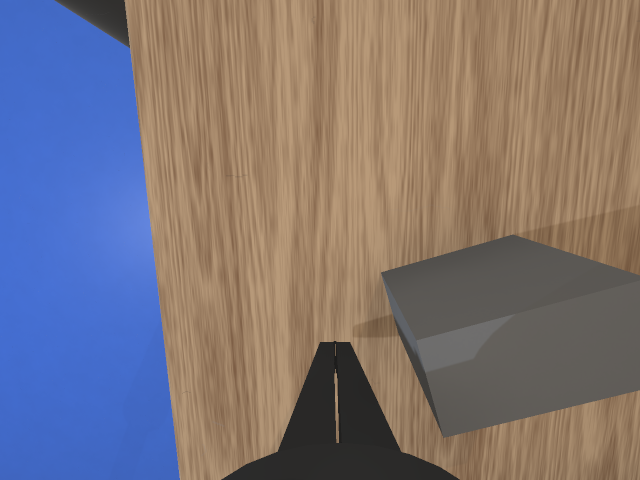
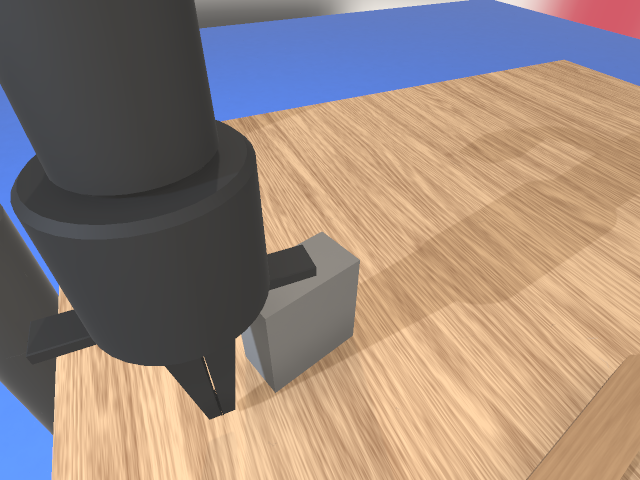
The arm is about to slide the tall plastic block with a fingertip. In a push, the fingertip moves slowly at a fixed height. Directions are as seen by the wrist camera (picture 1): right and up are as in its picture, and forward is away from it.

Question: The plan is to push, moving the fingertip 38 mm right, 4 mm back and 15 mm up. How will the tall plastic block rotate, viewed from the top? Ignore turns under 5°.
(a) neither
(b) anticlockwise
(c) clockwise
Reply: a
